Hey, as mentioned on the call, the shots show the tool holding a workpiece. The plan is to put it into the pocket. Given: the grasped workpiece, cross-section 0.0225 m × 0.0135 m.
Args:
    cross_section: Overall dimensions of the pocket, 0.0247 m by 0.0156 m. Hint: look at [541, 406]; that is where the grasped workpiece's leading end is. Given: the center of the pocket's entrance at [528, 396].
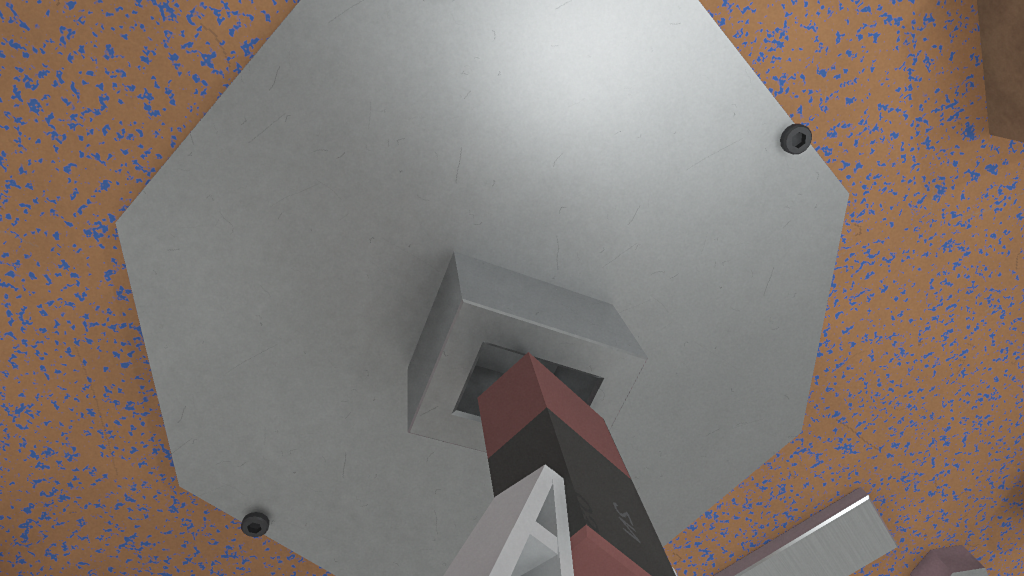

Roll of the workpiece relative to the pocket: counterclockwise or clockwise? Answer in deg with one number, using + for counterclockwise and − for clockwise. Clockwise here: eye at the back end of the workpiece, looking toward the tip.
-24.2

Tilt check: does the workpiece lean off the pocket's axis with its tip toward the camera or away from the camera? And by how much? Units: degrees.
0.0 deg

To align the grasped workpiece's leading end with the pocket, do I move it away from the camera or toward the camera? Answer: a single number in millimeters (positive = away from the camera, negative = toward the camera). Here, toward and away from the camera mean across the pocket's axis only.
-2

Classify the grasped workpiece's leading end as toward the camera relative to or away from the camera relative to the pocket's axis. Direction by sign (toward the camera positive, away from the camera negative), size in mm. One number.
-2

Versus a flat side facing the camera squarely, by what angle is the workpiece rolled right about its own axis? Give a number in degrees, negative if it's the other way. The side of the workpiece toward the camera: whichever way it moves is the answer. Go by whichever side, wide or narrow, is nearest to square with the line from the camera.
-27.2
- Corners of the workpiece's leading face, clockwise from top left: [483, 395], [527, 355], [596, 416], [554, 453]
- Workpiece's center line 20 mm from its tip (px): [561, 470]
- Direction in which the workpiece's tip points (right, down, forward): [-0.14, -0.39, 0.91]
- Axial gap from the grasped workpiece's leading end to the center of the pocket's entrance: 2 mm
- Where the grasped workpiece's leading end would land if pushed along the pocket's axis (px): [539, 400]
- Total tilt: 0.0 deg
